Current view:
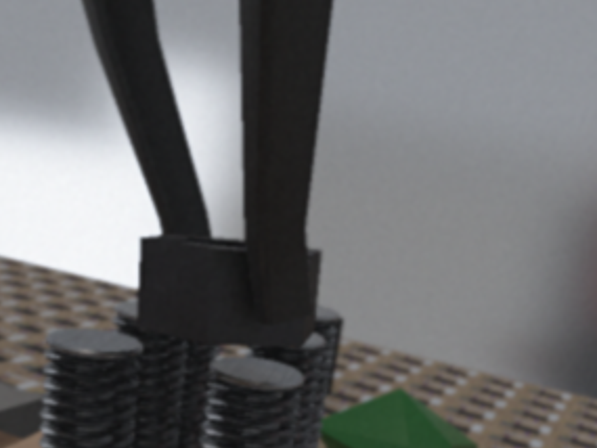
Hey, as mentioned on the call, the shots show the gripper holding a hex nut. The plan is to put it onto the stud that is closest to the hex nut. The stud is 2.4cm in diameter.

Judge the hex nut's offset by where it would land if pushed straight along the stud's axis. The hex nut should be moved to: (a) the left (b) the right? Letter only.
b
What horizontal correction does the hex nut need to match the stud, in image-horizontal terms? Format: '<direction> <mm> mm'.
right 8 mm
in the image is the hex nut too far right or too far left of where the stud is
too far left
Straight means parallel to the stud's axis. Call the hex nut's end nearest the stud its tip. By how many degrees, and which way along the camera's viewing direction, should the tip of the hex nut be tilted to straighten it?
3° away from the camera
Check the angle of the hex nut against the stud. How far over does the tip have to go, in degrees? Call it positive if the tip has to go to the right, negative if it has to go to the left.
-3°
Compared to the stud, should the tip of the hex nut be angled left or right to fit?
Left.
